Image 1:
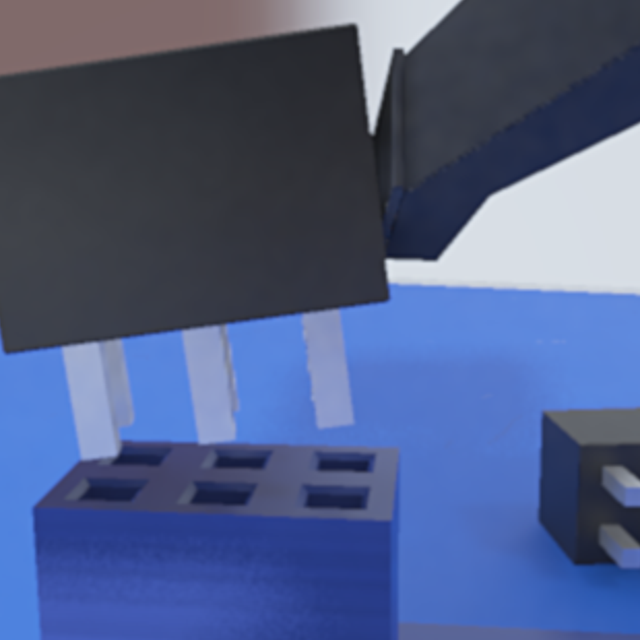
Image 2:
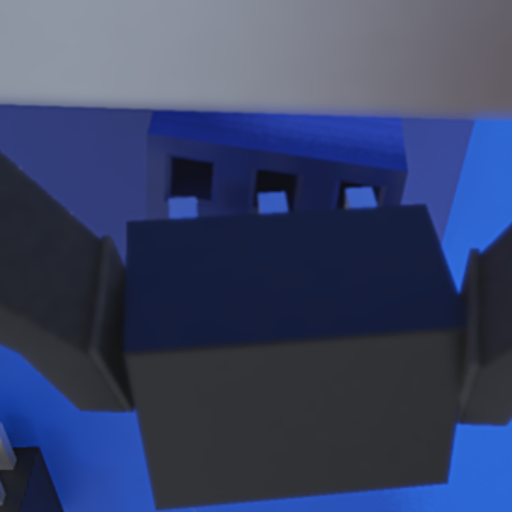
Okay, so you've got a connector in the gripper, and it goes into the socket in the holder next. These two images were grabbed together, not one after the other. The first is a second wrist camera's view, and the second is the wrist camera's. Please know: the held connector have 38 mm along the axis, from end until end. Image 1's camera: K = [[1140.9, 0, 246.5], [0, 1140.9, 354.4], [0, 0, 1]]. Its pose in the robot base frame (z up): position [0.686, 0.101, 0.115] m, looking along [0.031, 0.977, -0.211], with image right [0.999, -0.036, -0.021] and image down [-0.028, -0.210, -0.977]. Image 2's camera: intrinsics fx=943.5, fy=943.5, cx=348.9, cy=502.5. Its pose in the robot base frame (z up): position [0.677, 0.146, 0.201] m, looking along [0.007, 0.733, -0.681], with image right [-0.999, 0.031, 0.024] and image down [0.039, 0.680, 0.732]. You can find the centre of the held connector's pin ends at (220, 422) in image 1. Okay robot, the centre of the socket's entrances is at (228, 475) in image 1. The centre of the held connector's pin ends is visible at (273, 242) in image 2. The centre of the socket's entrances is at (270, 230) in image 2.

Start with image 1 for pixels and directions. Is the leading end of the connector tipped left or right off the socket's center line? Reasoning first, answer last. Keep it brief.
Leading end at (220, 422)
30 mm back along its center line: (177, 140)
If it were straight, that would be at (212, 137)
The difference has a component of 35.0 px left
At about 9.83 px/mm, that's 35.0 / 9.83 = 3.6 mm
Its tail end leans asin(3.6 / 30) = 7° that way, so its leading end points right
Answer: Right

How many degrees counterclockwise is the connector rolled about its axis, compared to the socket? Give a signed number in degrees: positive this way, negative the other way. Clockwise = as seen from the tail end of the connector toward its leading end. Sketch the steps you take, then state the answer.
Across its leading end, its midline runs from (93, 439) to (348, 405)
Matched to the socket, that would run from (97, 434) to (348, 410)
So it's rolled about 8° counterclockwise
Answer: 8

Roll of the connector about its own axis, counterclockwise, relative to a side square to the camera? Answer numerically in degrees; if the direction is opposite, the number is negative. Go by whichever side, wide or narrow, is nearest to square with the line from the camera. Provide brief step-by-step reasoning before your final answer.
Across its leading end, its midline runs from (93, 439) to (348, 405)
Square to the camera, that would run from (92, 442) to (347, 403)
So it's rolled about 4° clockwise
Answer: -4

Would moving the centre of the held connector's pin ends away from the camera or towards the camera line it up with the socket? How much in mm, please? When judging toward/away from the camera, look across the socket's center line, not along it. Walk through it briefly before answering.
Image 1: leading end at (220, 422), socket at (228, 475)
Image 2: leading end at (273, 242), socket at (270, 230)
Let g be the gap along the axis, d the offset away from image 1's camera, and s the offset to the right in image 1
s ≈ -0.8 mm
In image 1 it looks 5.6 mm out along the axis: 0.95 g + 0.31 d = 5.6
In image 2 it looks 1.7 mm out along the axis: 0.52 g + 0.85 d + 0.12 s = 1.7
Solving: g = 6.5 mm, d = -1.9 mm
Answer: 1.9 mm away

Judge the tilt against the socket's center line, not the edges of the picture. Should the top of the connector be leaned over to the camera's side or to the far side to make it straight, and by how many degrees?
To the camera's side, 2 degrees.

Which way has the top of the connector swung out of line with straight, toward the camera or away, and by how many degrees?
Away from the camera, 2°
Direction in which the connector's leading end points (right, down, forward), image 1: [0.14, 0.97, 0.19]
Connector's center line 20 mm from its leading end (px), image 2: (287, 330)
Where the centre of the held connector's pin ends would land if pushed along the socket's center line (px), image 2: (274, 218)
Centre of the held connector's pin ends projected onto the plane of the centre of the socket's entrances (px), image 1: (221, 480)
